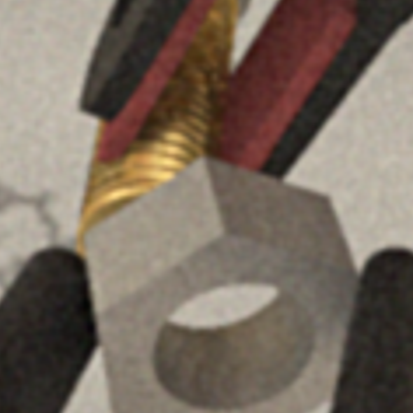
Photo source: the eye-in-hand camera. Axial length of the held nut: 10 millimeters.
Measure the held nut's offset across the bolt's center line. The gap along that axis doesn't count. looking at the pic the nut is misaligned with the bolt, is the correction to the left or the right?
to the left

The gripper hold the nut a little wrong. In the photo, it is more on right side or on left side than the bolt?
Right side

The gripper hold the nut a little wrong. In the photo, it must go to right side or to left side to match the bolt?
Left side

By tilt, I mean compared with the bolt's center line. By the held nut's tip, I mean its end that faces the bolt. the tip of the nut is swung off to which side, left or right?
left

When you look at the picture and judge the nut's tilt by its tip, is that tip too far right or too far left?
The tip is too far left.

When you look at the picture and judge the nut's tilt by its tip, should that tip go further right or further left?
The tip should go further right.

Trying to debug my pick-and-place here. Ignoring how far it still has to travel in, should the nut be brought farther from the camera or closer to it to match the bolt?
Farther

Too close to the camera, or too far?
Too close.

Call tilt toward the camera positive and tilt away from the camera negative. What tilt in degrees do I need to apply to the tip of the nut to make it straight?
+3°

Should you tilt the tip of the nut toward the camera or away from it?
toward
